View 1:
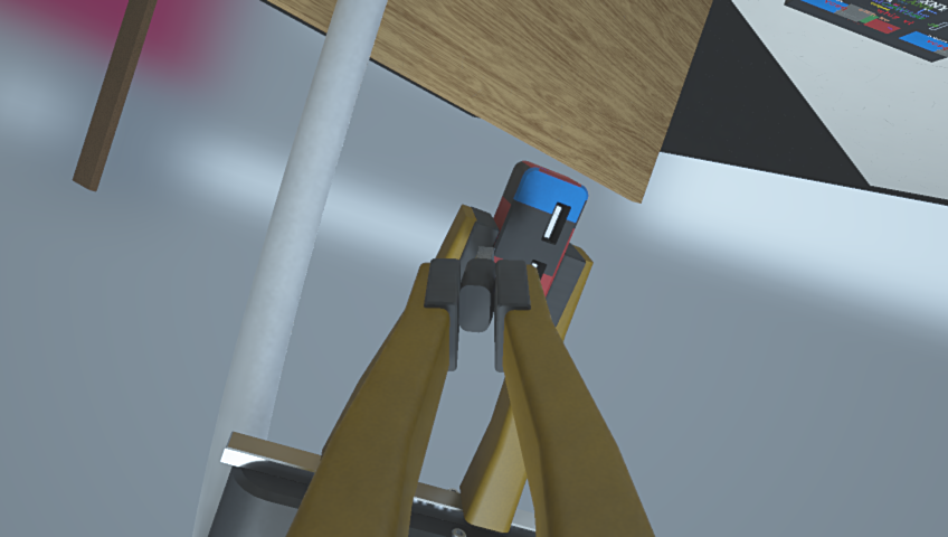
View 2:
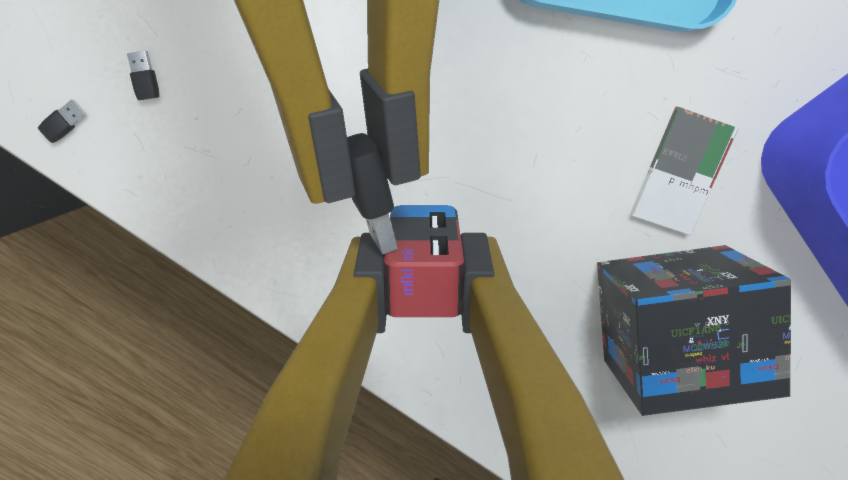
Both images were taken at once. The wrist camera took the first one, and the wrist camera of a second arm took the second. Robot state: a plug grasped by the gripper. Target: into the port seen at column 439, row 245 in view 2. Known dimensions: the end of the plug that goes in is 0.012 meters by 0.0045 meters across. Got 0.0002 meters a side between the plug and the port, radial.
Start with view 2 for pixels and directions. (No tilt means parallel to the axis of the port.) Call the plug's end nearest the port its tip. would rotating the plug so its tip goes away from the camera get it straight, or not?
no

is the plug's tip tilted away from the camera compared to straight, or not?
yes

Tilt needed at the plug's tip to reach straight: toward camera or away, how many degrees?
Toward, 11°

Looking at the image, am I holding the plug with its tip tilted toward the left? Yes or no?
No

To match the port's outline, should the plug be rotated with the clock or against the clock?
with

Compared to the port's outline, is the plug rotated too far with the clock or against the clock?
against

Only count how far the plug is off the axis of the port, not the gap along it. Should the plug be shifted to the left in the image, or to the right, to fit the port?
It should be shifted to the right.

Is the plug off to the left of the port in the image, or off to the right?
It's off to the left.
